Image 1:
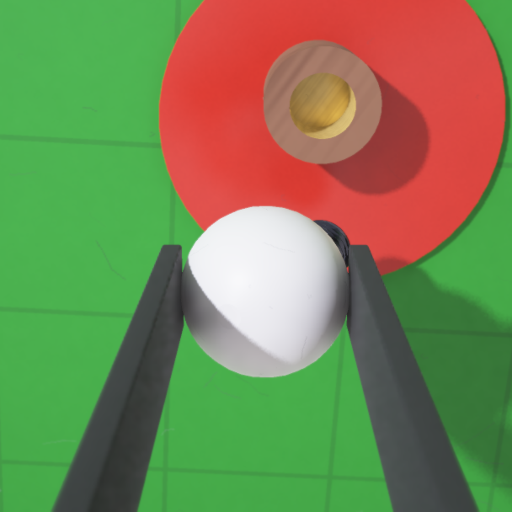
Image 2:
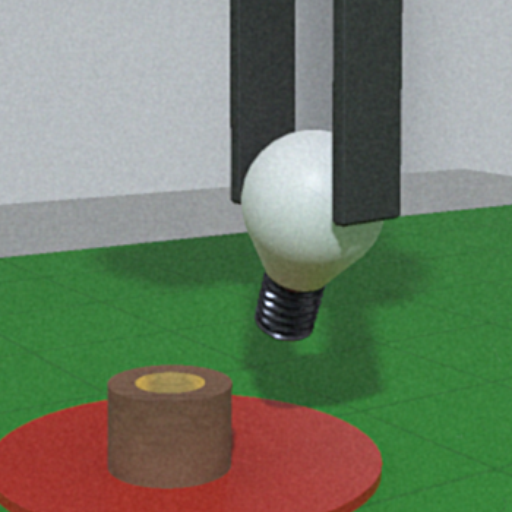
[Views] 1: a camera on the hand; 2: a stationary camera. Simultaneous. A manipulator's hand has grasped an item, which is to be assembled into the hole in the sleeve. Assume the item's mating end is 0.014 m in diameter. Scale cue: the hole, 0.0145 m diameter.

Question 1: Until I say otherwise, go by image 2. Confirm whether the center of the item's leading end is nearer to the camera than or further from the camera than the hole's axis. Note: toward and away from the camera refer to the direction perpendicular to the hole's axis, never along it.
Further
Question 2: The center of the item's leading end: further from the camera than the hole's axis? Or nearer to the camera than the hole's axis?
Further
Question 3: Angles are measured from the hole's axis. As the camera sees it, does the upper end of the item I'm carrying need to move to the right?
No
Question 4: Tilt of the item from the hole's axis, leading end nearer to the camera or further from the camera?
Further
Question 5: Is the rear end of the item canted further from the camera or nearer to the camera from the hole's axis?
Nearer
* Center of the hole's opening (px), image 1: (322, 106)
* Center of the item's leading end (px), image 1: (322, 249)
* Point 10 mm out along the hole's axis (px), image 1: (326, 114)
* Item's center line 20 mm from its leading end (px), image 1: (289, 273)
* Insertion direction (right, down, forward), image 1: [0.00, -0.26, 0.96]
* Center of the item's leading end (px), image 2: (283, 323)
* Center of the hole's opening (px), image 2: (170, 382)
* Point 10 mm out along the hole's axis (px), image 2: (170, 335)
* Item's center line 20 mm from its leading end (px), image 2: (302, 248)
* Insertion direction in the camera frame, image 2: [-0.01, 1.00, 0.08]
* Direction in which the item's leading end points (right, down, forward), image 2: [-0.19, 0.88, 0.44]
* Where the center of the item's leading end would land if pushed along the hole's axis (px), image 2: (283, 359)
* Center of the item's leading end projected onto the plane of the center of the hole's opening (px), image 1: (319, 237)
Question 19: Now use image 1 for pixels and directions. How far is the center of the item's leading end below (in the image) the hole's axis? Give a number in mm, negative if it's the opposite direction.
30
